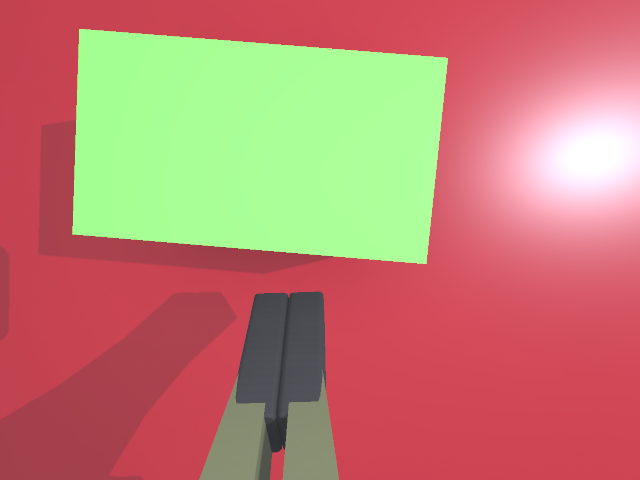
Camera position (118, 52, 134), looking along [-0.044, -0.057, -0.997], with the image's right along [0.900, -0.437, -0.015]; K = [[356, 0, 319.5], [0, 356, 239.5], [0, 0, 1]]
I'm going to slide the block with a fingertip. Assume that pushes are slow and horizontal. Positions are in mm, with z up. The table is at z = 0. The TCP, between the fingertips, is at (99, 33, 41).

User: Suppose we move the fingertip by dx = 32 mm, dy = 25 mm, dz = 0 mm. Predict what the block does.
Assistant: It slides, and turns counterclockwise by about 30° (seen from above).

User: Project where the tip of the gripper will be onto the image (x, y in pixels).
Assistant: (358, 170)

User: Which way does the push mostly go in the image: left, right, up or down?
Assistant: up
